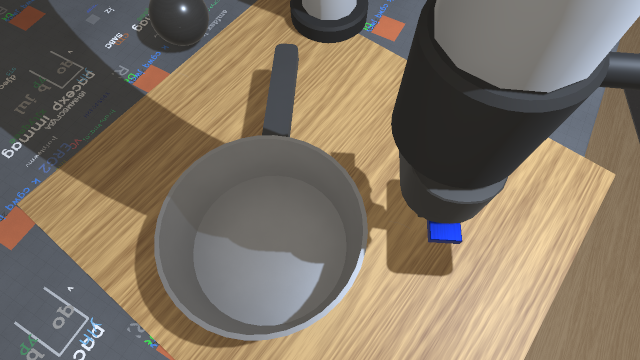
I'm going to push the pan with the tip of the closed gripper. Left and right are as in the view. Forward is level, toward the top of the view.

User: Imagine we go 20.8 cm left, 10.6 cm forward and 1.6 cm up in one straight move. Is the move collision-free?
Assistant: No.
